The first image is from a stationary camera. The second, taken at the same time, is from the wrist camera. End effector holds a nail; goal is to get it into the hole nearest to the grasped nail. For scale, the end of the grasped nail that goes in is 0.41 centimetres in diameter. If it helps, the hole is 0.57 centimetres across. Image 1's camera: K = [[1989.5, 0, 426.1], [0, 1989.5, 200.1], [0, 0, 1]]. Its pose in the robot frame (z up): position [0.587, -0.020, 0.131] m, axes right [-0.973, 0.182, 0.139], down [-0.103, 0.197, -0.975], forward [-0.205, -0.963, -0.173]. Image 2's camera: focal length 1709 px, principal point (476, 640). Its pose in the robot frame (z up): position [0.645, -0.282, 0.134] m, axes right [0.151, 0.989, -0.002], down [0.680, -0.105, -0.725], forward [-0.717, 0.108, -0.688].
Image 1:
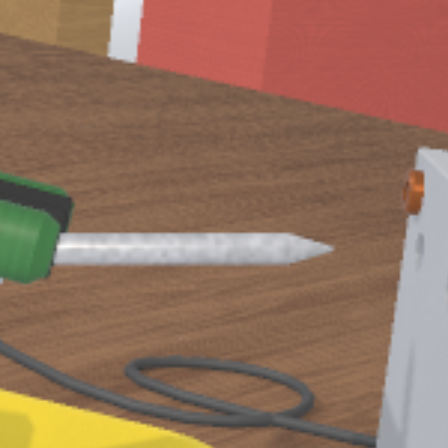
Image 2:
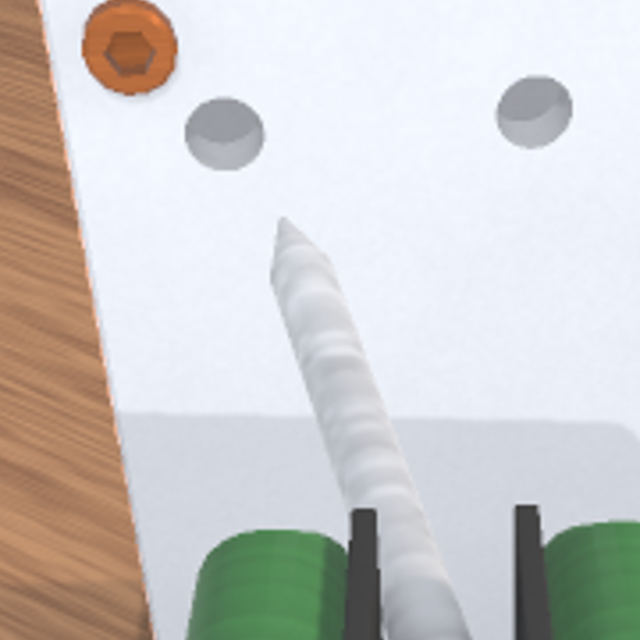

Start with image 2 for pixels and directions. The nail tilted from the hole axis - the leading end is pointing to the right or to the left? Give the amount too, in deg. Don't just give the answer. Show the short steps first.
Leading end at (283, 221)
30 mm back along its center line: (389, 524)
If it were straight, that would be at (322, 503)
The difference has a component of 65.8 px to the right
At about 18.46 px/mm, that's 65.8 / 18.46 = 3.6 mm
Its tail end leans asin(3.6 / 30) = 7° that way, so its leading end points to the left
So: 7° left
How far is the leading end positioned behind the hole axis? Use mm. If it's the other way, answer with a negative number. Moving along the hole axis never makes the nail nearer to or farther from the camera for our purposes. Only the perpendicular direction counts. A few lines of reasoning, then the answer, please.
Image 2: leading end at (283, 221), hole at (224, 135)
Image 1: leading end at (332, 248), hole at (419, 252)
Let g be the gap along the axis, d the offset away from image 2's camera, and s the offset to the right in image 2
s ≈ 3.3 mm
In image 2 it looks 5.7 mm out along the axis: 0.45 g + 0.89 d - 0.03 s = 5.7
In image 1 it looks 11.7 mm out along the axis: 0.98 g + 0.04 d - 0.2 s = 11.7
Solving: g = 12.6 mm, d = 0.1 mm
So: 0.1
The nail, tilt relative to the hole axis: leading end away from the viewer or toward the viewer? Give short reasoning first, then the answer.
Leading end at (283, 221)
30 mm back along its center line: (389, 524)
If it were straight, that would be at (322, 503)
The difference has a component of 31.7 px away from the viewer
At about 14.33 px/mm, that's 31.7 / 14.33 = 2.2 mm
Its tail end leans asin(2.2 / 30) = 4° that way, so its leading end points toward the viewer
So: Toward
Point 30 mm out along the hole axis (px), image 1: (202, 230)
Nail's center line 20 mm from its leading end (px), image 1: (185, 248)
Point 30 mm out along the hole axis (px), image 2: (247, 374)
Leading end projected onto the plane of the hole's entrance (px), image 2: (270, 132)
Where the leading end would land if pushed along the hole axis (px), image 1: (423, 258)
